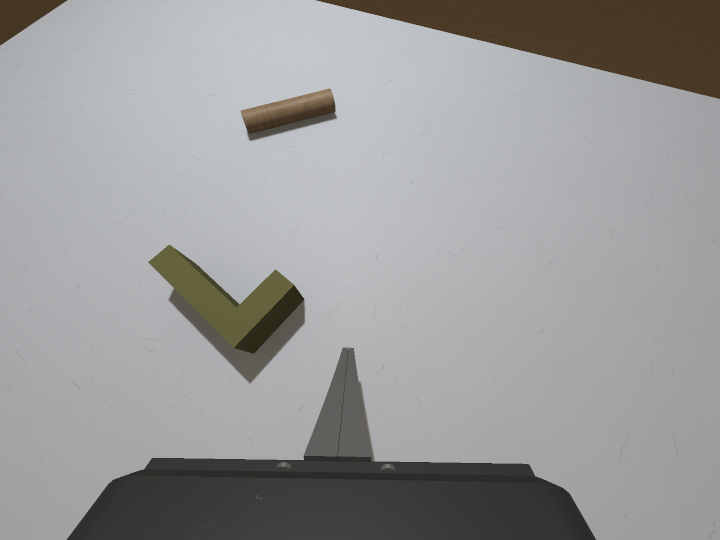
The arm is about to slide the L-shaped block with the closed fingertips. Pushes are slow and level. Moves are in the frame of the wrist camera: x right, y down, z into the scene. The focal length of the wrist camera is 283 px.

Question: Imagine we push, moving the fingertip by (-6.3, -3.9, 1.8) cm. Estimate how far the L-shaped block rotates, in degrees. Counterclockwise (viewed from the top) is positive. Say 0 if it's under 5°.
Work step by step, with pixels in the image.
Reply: The push goes from (348, 355) to (249, 283).
In the image, it goes mostly left.
The center of mass is at (228, 300). Projected to the push's height, it's at (222, 296).
The push's line passes above the center of mass.
Pushing left, above the center of mass, turns it counterclockwise.
Answer: 19

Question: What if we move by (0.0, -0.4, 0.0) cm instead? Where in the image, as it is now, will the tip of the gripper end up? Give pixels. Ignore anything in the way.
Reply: (348, 347)
